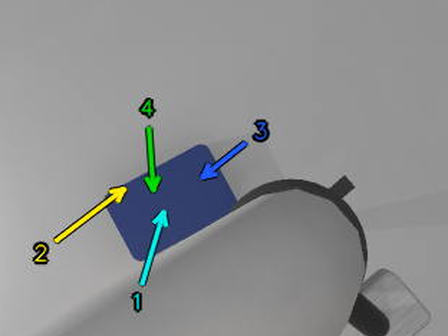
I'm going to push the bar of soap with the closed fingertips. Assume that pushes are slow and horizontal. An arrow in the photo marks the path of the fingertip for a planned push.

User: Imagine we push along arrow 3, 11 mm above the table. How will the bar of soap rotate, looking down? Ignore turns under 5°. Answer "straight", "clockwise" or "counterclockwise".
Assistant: straight
